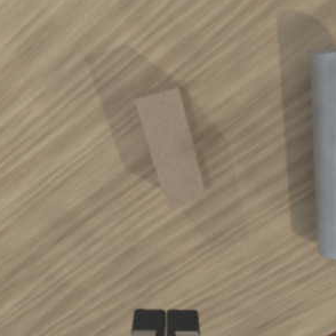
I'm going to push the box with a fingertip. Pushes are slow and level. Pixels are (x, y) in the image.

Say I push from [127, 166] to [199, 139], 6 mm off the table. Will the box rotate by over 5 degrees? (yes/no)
yes
